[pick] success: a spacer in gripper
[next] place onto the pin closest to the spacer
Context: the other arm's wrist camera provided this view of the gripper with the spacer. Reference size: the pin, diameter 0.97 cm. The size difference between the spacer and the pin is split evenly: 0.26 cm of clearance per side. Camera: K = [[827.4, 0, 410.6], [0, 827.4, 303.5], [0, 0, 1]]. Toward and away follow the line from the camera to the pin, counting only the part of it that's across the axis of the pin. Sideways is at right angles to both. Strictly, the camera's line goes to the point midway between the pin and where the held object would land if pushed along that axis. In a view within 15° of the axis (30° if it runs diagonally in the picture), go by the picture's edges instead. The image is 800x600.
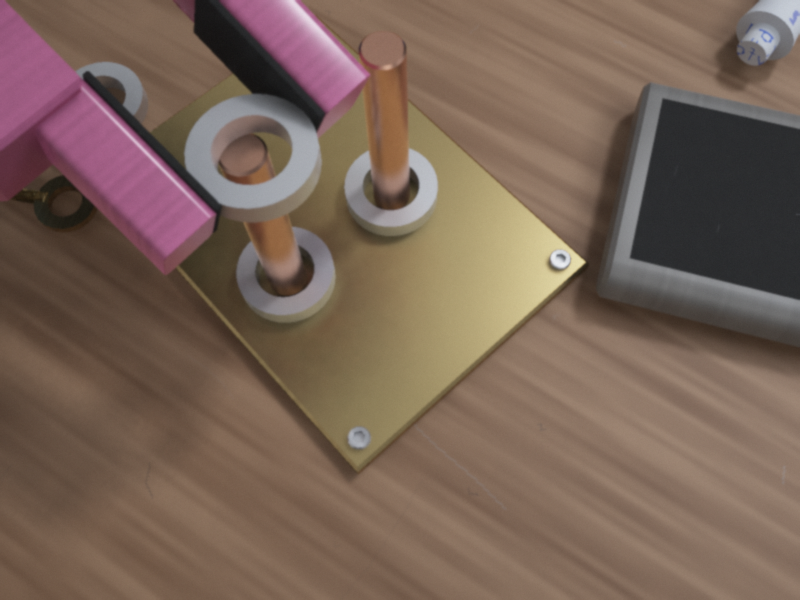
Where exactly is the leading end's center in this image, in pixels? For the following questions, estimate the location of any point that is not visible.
(257, 165)

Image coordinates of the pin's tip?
(241, 152)

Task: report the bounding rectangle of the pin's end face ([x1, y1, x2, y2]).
[219, 133, 264, 171]

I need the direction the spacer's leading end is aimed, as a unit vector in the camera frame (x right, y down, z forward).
[0.01, 0.38, 0.93]

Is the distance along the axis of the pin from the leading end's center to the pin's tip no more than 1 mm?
Yes

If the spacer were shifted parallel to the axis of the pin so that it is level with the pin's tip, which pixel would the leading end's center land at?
(257, 166)

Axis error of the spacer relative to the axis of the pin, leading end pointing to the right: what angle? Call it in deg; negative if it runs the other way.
0

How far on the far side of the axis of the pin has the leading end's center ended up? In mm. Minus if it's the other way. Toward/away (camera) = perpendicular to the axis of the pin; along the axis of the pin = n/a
-4.0

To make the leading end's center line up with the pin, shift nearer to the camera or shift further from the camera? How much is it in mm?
Further, 4.0 mm

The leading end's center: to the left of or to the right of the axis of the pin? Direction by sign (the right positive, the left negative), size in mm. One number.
+1.8

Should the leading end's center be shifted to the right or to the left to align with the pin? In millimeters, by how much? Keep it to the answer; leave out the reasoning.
Left, 1.8 mm

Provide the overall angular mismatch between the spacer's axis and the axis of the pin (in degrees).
0°
